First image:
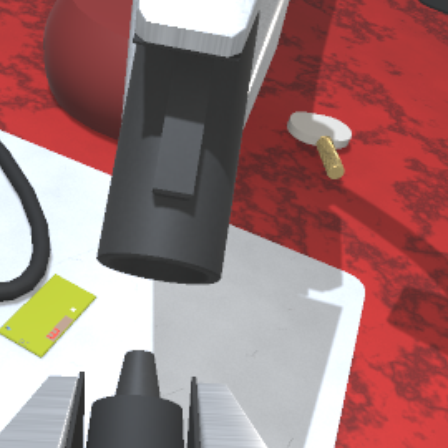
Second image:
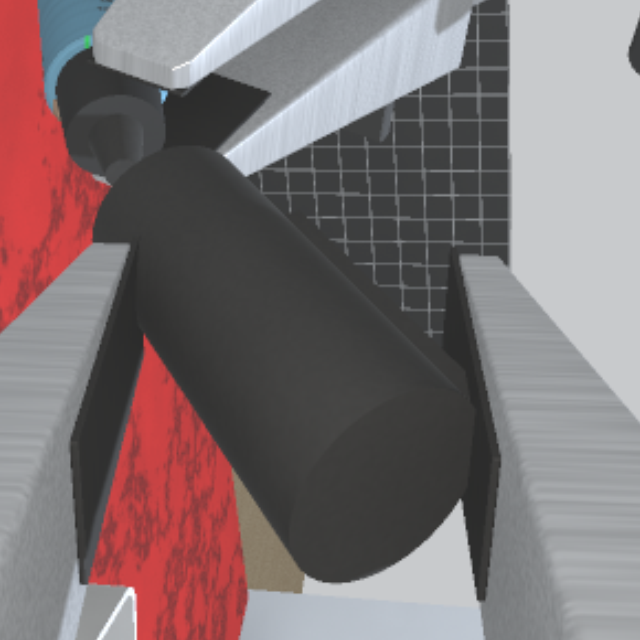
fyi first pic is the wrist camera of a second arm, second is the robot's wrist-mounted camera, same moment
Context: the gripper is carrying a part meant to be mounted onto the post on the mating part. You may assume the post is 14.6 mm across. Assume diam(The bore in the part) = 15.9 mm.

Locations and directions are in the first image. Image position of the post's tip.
(139, 355)
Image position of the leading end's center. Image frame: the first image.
(158, 270)
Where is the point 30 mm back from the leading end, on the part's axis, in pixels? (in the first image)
(188, 89)
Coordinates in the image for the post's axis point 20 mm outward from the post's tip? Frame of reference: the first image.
(145, 236)
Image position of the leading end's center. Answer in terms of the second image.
(170, 218)
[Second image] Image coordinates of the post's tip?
(122, 173)
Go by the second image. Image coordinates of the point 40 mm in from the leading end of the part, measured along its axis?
(359, 450)
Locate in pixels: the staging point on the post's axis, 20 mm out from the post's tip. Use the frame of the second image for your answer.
(141, 283)
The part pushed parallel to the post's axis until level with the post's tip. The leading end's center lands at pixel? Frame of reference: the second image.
(156, 157)
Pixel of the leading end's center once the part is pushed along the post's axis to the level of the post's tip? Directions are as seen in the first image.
(155, 345)
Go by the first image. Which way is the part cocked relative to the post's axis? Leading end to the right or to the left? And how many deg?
left, 7 deg
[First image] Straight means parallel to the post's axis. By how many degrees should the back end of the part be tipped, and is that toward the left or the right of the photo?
7°, toward the left.
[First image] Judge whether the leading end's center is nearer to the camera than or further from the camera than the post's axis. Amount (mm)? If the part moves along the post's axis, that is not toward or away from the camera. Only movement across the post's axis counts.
nearer, 4 mm
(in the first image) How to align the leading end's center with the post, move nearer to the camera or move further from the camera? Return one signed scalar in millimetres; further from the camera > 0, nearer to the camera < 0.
+4
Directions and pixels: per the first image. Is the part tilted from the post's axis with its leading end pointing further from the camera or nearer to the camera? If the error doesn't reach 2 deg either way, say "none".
further
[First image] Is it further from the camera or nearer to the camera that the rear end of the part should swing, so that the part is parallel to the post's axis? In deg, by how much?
further, 16 deg
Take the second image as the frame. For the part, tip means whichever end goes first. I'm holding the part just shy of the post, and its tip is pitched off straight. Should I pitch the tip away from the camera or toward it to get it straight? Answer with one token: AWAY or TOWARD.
TOWARD
